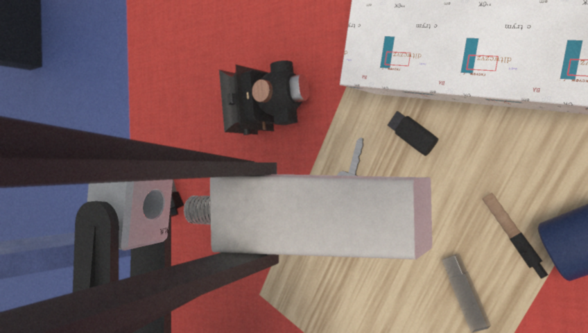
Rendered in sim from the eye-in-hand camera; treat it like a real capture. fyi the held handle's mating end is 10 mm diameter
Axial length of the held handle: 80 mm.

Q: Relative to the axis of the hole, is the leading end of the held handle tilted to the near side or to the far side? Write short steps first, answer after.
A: Leading end at (192, 209)
50 mm back along its center line: (322, 213)
If it were straight, that would be at (324, 236)
The difference has a component of 4.4 px to the near side
At about 1.14 px/mm, that's 4.4 / 1.14 = 3.9 mm
Its back end leans asin(3.9 / 50) = 4° that way, so its leading end points to the far side
Answer: far side
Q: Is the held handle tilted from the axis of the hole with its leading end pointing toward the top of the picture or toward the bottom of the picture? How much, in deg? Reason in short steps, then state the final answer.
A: Leading end at (192, 209)
50 mm back along its center line: (322, 213)
If it were straight, that would be at (324, 236)
The difference has a component of 22.3 px toward the top of the picture
At about 3.3 px/mm, that's 22.3 / 3.3 = 6.8 mm
Its back end leans asin(6.8 / 50) = 8° that way, so its leading end points toward the bottom of the picture
Answer: 8° down
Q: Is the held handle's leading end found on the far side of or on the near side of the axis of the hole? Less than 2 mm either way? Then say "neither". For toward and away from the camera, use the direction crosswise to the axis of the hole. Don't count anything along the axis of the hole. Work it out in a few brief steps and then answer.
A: Leading end at (192, 209), hole at (154, 204)
Gap along the axis ≈ 12.9 mm
Pushed straight in, it lands at (163, 203)
Its miss has a component of 8.5 px to the far side
Scale that way ≈ 1.82 px/mm
Offset = 8.5 / 1.82 = 4.7 mm
Answer: far side
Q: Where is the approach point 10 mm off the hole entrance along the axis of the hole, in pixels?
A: (177, 209)
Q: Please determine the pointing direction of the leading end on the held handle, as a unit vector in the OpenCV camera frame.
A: [-0.89, 0.02, 0.47]
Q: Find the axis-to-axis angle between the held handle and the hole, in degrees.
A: 9
